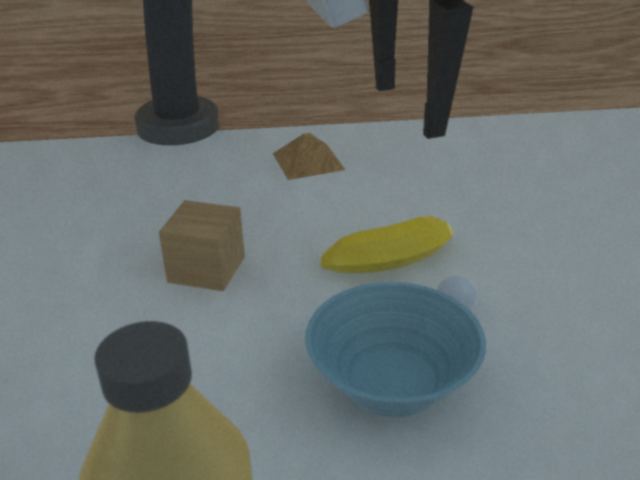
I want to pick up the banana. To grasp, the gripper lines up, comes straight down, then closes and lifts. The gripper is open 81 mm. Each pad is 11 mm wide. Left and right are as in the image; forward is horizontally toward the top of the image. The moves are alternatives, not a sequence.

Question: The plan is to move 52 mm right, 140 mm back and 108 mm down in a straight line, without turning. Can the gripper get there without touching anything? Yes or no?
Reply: No

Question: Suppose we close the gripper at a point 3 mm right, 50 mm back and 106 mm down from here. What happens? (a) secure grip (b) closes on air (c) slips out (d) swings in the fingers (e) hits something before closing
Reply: e

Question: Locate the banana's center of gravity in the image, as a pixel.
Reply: (394, 244)

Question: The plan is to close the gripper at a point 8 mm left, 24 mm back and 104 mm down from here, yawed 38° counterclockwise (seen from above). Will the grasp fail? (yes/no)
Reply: yes

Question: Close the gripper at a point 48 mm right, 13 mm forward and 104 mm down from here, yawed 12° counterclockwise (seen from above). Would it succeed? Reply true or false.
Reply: false

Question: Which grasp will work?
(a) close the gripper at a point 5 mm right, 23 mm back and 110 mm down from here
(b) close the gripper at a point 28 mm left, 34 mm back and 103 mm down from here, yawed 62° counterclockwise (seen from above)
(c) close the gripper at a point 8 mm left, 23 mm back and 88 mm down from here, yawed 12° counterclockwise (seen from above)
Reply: (a)

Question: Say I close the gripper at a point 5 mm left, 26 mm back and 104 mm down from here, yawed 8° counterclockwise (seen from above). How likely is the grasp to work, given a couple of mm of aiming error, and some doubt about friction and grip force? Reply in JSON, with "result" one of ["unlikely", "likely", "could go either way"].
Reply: {"result": "could go either way"}
